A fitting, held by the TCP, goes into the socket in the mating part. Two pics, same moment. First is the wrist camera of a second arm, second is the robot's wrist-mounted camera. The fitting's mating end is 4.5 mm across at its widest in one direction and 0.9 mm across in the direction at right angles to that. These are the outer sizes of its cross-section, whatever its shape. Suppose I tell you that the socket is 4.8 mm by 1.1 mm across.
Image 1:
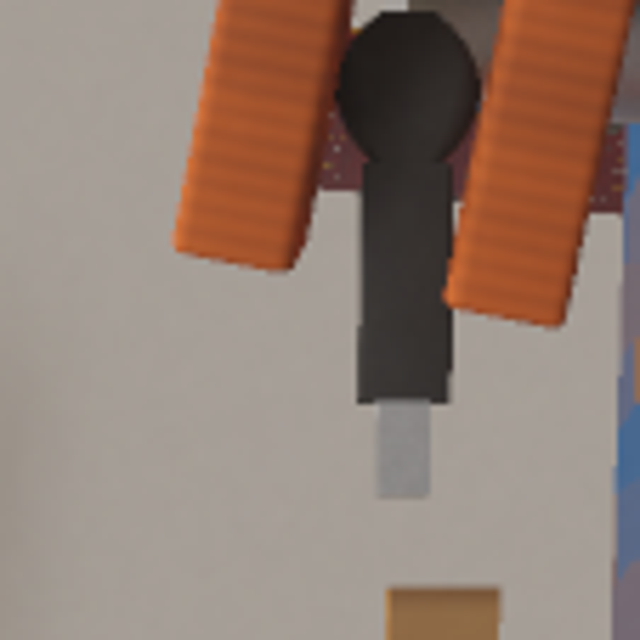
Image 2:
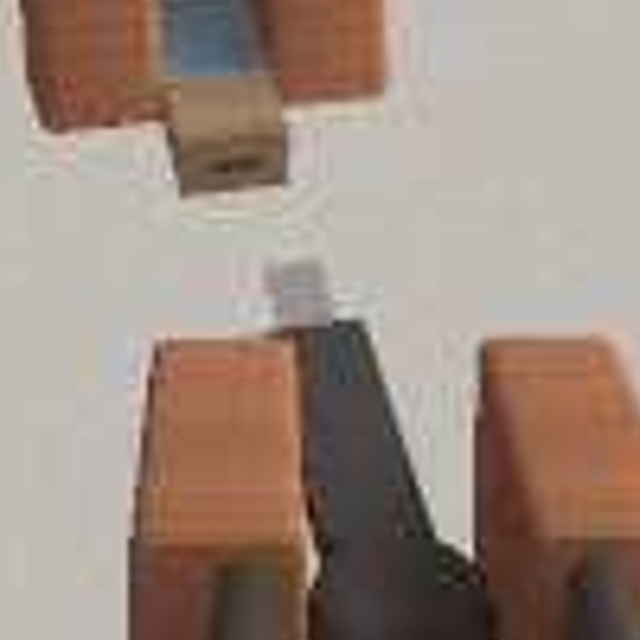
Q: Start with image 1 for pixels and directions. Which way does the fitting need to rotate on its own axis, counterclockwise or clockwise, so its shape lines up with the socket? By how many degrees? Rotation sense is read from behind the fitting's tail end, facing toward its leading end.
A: Can't tell exactly from this view: somewhere between 25° clockwise and 9° counterclockwise. A closer look or another angle would help.

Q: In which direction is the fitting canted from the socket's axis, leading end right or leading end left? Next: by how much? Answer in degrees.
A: 0°

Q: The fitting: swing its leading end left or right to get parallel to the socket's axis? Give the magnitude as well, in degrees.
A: 0°

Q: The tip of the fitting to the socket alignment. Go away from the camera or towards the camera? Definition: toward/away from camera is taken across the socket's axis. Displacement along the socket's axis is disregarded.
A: towards

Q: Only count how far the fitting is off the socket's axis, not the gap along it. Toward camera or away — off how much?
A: 4 mm away from the camera.

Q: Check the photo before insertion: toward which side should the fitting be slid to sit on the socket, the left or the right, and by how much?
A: The right, 3 mm

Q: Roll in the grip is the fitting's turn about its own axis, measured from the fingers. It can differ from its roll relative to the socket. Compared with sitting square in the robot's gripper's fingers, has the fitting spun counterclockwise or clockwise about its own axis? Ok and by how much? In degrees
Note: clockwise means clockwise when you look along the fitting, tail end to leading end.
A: Unclear from this view: somewhere between 16° clockwise and 18° counterclockwise. A closer look or another angle would help.
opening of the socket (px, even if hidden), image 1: (442, 587)
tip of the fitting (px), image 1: (402, 495)
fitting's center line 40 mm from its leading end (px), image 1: (408, 60)
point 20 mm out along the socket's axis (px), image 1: (444, 354)
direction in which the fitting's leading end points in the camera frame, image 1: [0.00, 0.97, -0.23]
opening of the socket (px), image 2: (235, 165)
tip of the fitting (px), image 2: (292, 267)
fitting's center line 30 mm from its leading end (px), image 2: (377, 548)
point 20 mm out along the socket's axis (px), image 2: (282, 329)
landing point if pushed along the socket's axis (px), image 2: (272, 203)
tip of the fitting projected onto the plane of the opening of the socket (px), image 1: (401, 590)

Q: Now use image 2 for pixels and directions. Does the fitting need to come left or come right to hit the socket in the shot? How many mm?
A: Left, 2 mm

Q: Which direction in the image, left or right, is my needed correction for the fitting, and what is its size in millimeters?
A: Left, 2 mm
